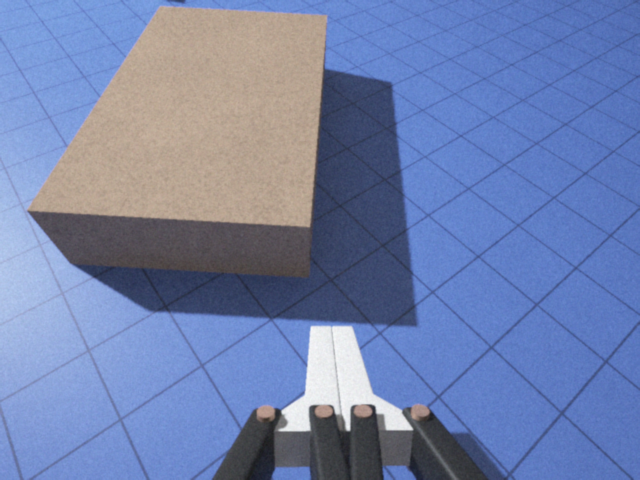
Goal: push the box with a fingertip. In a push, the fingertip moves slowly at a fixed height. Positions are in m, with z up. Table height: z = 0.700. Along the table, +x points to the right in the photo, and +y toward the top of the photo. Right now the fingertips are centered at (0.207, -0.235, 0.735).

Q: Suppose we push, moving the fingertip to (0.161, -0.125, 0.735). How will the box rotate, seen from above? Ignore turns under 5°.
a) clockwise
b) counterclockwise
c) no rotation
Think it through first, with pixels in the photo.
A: The push goes from (331, 340) to (242, 148).
In the photo, it goes mostly up.
The center of mass is at (221, 117). Projected to the push's height, it's at (217, 97).
The push's line passes through the center of mass.
Pushing up, through the center of mass, slides it with almost no turn.
Answer: c
